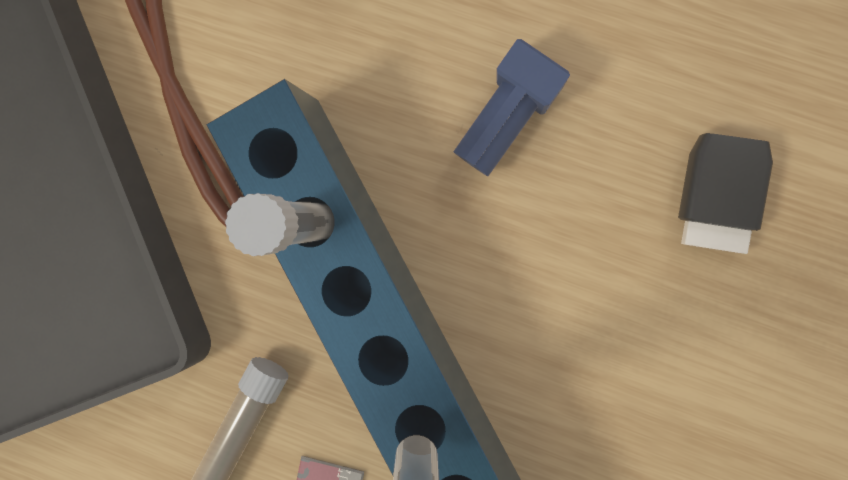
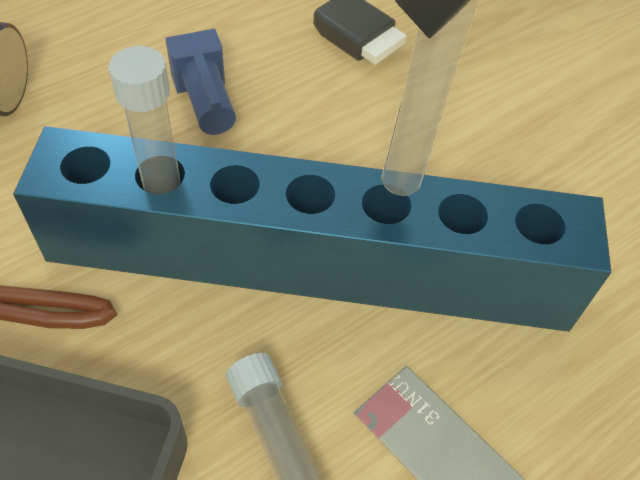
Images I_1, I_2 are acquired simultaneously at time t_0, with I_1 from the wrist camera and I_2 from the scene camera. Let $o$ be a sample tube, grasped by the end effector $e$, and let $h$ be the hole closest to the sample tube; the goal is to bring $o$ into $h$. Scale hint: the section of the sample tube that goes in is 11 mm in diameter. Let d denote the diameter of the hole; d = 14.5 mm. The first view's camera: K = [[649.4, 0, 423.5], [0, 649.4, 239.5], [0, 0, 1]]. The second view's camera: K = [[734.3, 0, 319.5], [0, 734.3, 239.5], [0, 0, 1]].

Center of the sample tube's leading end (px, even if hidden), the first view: (416, 454)
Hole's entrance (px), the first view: (420, 430)
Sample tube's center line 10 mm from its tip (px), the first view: (416, 469)
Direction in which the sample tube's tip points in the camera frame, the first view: [0.00, -0.04, 1.00]
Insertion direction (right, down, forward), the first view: [0.11, -0.04, 0.99]
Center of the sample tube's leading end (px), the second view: (400, 182)
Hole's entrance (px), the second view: (386, 203)
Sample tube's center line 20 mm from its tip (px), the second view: (415, 128)
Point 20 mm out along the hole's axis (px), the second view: (395, 158)
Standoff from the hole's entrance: 12 mm
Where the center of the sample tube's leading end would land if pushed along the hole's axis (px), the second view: (395, 207)
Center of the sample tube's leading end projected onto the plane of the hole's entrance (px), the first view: (421, 439)

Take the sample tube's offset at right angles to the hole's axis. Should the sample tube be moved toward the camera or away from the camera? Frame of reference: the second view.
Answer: away from the camera

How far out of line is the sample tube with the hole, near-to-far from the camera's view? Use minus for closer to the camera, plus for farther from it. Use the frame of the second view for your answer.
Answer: -1 mm

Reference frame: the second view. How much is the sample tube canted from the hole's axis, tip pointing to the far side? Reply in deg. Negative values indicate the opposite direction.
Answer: -6

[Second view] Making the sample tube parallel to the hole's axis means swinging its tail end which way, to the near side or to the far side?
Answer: Near side

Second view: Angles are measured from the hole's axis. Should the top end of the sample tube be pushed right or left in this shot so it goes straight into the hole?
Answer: Left.

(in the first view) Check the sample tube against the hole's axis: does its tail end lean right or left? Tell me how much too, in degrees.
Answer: 6° right

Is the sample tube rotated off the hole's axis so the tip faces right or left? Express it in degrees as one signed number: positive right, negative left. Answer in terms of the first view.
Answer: -6
